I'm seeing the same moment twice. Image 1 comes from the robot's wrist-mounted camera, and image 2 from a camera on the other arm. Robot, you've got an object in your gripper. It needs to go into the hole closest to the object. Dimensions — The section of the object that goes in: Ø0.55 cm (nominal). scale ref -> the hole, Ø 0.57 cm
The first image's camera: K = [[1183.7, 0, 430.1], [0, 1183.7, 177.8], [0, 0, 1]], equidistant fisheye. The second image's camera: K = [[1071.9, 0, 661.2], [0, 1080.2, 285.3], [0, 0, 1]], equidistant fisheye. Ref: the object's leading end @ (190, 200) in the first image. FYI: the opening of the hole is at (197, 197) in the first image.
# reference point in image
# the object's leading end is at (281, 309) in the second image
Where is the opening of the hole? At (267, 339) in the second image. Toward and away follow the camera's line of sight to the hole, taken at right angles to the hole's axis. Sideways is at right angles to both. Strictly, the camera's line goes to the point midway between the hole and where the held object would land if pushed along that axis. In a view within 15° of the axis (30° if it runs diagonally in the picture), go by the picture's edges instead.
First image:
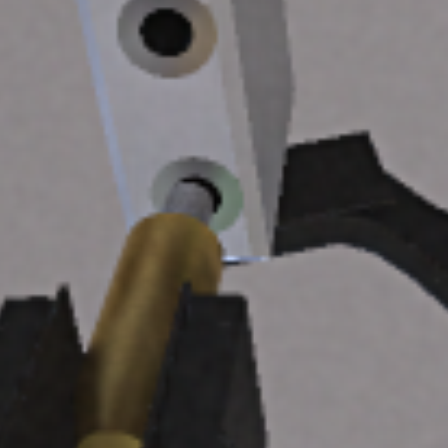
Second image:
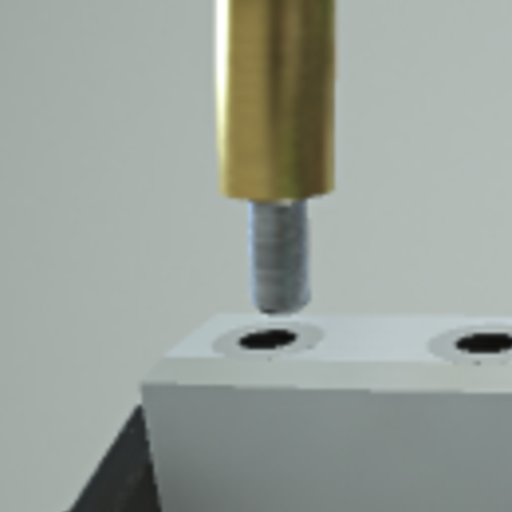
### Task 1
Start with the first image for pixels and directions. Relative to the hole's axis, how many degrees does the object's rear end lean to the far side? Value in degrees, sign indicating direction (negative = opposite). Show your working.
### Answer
Tip at (190, 200)
30 mm back along its center line: (140, 374)
If it were straight, that would be at (146, 386)
The difference has a component of 10.8 px to the near side
At about 7.84 px/mm, that's 10.8 / 7.84 = 1.4 mm
Its rear end leans asin(1.4 / 30) = 3° that way, so its tip points to the far side
=> -3
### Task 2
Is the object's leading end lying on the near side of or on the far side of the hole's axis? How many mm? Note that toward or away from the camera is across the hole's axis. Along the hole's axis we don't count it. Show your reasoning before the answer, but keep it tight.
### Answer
The first image: tip at (190, 200), hole at (197, 197)
The second image: tip at (281, 309), hole at (267, 339)
Let g be the gap along the axis, d the offset away from the first image's camera, and s the offset to the right in the first image
s ≈ -0.6 mm
In the first image it looks 0.4 mm out along the axis: 0.58 g + 0.82 d = 0.4
In the second image it looks 2.6 mm out along the axis: 0.95 g + 0.21 d - 0.22 s = 2.6
Solving: g = 3.0 mm, d = -1.6 mm
=> 1.6 mm to the near side
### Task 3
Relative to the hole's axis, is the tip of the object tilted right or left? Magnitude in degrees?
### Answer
1 degree right
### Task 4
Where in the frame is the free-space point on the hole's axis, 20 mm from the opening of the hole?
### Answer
(170, 310)
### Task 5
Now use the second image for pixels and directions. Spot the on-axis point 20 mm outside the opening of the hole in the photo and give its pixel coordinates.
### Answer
(249, 121)
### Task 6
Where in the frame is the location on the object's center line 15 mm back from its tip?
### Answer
(276, 144)
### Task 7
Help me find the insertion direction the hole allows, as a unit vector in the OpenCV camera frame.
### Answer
[0.00, 0.96, 0.27]
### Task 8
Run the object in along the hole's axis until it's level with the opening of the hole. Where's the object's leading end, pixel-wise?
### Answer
(284, 340)
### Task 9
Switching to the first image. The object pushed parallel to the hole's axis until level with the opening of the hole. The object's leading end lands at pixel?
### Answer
(194, 185)
